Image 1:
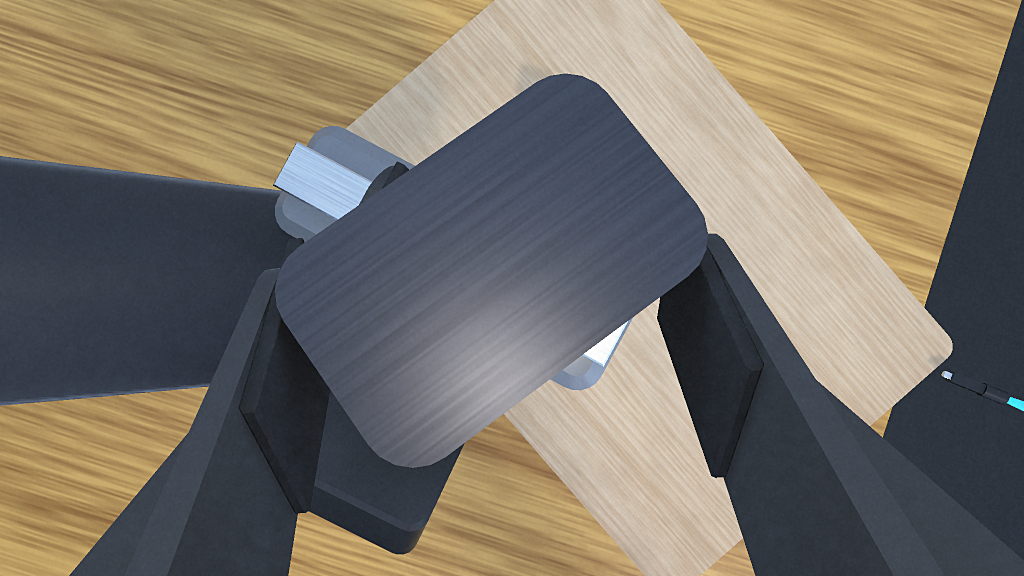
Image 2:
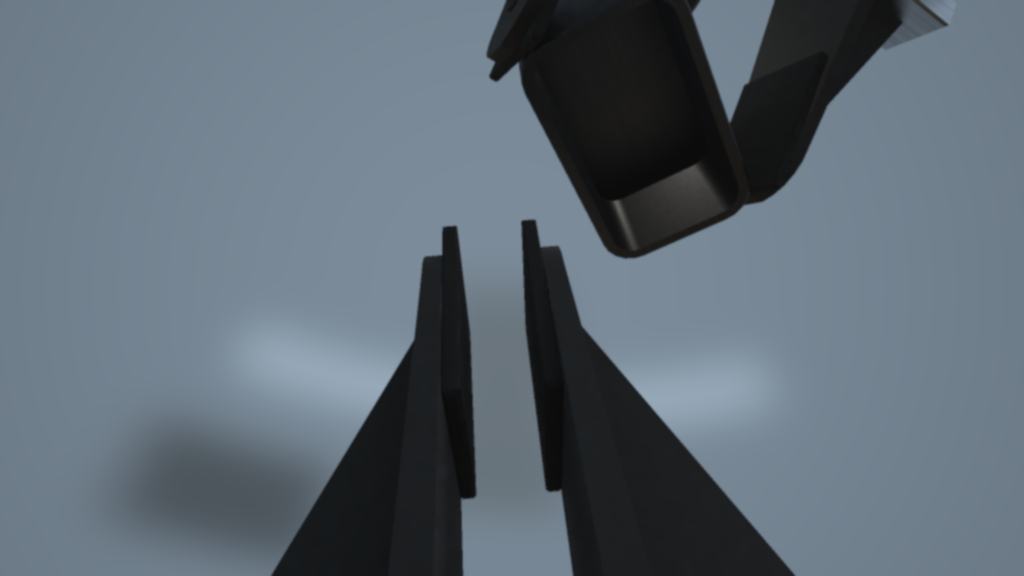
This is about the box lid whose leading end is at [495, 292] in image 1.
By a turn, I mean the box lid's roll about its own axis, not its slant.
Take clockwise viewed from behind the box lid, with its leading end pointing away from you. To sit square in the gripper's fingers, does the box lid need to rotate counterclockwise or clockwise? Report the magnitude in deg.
31.5° clockwise
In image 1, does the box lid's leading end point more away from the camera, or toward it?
Away
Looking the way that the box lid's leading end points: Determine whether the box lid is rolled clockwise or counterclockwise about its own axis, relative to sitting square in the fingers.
Counterclockwise
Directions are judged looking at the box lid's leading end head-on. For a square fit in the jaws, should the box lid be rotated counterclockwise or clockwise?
Counterclockwise
